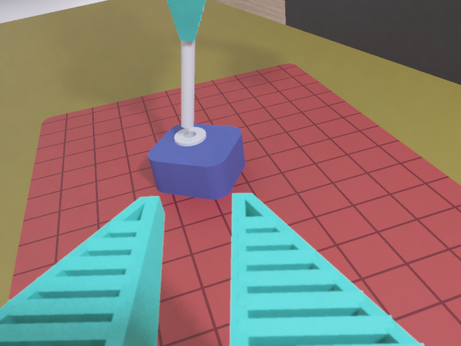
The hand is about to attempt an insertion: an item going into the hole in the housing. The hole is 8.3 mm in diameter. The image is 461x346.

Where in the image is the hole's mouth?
(189, 134)
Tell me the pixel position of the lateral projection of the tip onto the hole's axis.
(187, 123)
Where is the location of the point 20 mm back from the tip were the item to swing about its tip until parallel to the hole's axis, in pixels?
(181, 96)
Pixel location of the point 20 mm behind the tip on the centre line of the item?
(187, 94)
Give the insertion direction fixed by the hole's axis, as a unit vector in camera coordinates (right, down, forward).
[0.12, 0.81, 0.57]
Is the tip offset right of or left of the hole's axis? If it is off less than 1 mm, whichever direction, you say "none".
none
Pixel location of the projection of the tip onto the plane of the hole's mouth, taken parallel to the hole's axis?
(189, 137)
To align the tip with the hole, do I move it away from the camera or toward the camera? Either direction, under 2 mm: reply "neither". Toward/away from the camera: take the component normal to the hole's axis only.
Away
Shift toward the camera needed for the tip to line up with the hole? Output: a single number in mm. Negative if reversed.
-3.3
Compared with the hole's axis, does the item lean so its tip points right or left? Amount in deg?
Left, 11°
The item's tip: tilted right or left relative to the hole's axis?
Left
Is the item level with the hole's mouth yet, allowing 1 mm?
No
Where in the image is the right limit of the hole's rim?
(196, 133)
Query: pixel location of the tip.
(187, 125)
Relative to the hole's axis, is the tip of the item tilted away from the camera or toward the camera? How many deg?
Toward, 5°
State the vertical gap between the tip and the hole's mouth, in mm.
8.1 mm
